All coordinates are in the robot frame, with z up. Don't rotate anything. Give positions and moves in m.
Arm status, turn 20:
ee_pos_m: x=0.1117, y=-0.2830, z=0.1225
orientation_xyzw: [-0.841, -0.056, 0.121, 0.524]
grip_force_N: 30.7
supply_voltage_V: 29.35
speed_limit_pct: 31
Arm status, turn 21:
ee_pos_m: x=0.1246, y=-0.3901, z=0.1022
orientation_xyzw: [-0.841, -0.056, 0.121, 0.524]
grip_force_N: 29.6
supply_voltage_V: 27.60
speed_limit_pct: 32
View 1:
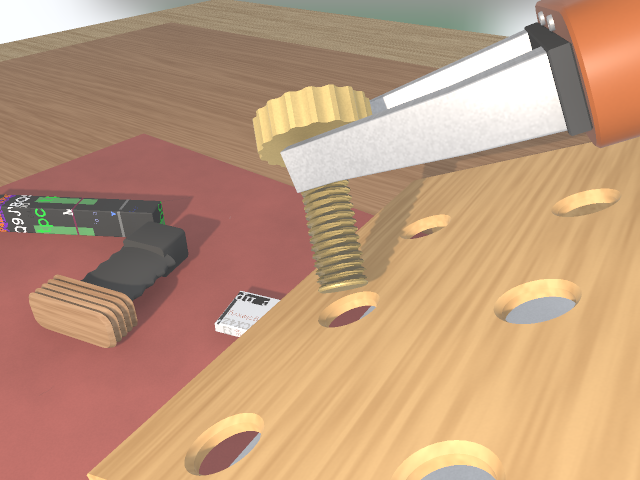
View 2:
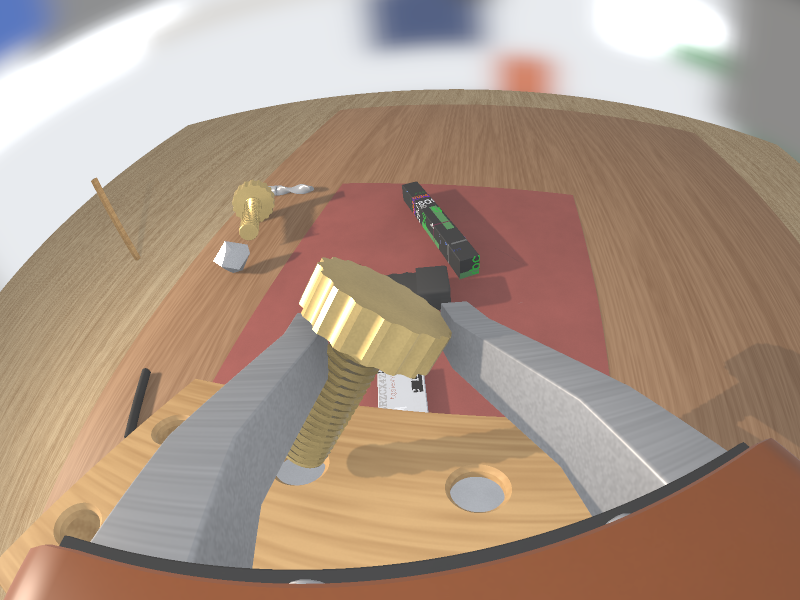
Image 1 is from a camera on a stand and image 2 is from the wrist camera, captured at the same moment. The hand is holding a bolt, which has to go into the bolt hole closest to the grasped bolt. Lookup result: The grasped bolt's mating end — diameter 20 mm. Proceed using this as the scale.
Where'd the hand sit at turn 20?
x=0.1117, y=-0.2830, z=0.1225
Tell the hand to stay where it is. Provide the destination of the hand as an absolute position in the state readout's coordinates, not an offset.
x=0.1246, y=-0.3901, z=0.1022
